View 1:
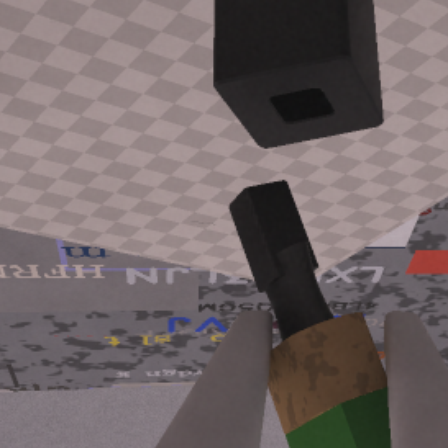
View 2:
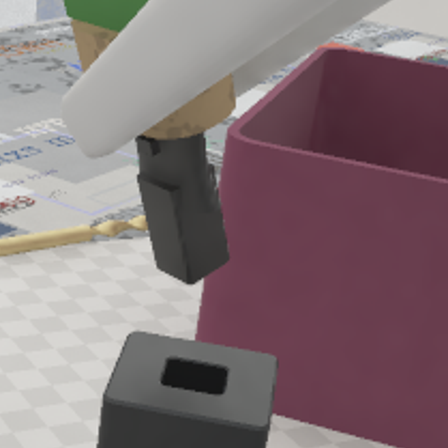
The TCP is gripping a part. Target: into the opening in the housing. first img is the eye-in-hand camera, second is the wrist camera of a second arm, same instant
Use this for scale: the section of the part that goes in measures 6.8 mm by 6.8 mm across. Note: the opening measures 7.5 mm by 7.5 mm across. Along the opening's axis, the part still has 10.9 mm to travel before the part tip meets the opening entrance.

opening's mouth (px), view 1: [302, 106]
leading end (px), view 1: [257, 192]
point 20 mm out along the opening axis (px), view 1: [307, 234]
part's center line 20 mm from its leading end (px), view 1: [305, 326]
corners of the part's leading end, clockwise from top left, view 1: [244, 187], [287, 178], [269, 198], [226, 206]
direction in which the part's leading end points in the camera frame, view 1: [-0.37, -0.89, 0.27]
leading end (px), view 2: [193, 264]
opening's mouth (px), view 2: [194, 375]
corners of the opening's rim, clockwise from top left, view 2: [168, 356], [228, 367], [222, 395], [159, 383]
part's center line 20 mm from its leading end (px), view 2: [164, 118]
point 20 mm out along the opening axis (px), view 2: [219, 219]
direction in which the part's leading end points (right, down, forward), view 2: [0.22, 0.76, 0.61]
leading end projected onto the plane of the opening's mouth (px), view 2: [181, 343]
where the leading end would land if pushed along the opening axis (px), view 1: [256, 126]
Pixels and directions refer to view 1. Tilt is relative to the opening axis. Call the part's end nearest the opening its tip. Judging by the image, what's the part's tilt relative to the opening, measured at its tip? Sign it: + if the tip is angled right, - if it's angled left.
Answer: -18°
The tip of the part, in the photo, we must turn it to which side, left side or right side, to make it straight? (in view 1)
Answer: right
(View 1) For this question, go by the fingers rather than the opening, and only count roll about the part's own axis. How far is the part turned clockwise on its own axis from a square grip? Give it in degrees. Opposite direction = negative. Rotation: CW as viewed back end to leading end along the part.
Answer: 26
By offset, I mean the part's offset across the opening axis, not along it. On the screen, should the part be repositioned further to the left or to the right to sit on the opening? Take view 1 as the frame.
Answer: It should be repositioned further to the right.
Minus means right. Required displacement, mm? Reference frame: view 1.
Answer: -7 mm
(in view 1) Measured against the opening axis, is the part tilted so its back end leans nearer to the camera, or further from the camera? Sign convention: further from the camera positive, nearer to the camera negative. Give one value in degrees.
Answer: 11
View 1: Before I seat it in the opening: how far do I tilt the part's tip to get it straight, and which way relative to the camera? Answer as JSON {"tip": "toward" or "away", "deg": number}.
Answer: {"tip": "away", "deg": 11}
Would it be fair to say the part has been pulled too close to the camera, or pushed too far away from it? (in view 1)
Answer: pushed
